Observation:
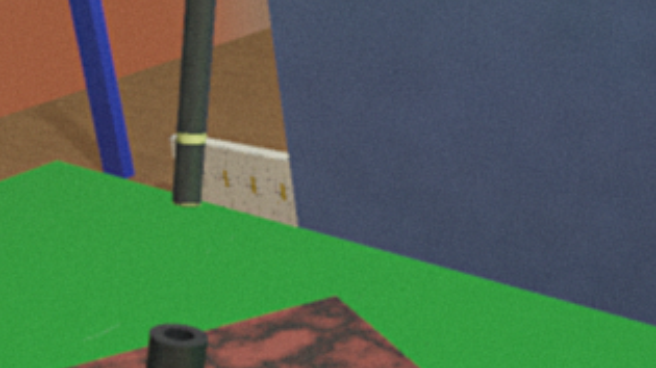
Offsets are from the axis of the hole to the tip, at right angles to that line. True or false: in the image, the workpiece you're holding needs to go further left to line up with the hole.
False
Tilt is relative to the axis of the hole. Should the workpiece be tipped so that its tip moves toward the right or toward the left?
Its tip should move toward the left.
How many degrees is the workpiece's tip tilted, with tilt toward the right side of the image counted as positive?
2.0°
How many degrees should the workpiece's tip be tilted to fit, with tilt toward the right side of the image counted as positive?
-2.0°
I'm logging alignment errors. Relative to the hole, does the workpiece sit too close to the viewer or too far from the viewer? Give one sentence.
It sits too far from the viewer.
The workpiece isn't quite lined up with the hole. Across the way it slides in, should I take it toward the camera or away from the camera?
toward
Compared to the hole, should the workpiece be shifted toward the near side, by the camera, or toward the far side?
Toward the near side, 5.9 mm.
